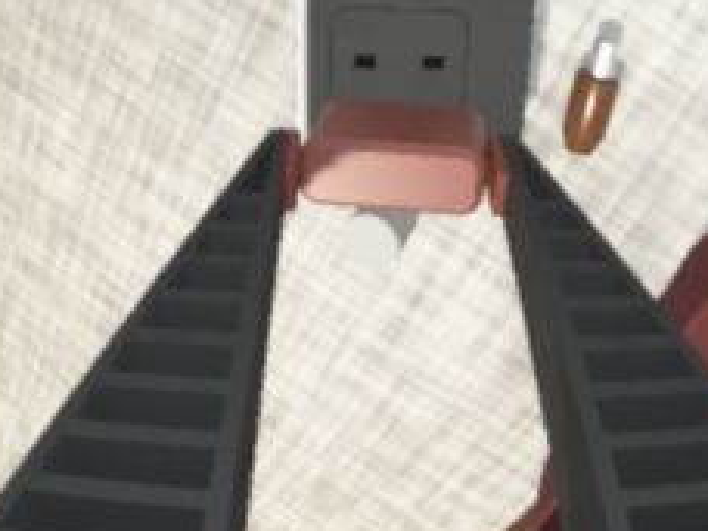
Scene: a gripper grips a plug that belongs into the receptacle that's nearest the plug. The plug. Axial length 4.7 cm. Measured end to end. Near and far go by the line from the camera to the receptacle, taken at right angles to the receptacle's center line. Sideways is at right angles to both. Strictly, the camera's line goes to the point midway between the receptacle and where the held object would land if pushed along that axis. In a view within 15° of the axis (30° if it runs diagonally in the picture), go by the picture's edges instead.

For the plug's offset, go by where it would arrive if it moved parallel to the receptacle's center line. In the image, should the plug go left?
No

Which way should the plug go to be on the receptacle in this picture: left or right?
right

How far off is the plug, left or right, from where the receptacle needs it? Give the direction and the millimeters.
2.0 mm left

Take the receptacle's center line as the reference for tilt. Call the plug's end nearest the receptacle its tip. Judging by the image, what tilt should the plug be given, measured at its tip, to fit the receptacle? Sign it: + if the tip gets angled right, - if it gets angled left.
-10°

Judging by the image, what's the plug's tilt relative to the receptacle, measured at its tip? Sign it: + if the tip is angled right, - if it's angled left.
10°

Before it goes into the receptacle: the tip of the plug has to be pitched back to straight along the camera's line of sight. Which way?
Toward the lens

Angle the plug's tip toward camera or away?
toward
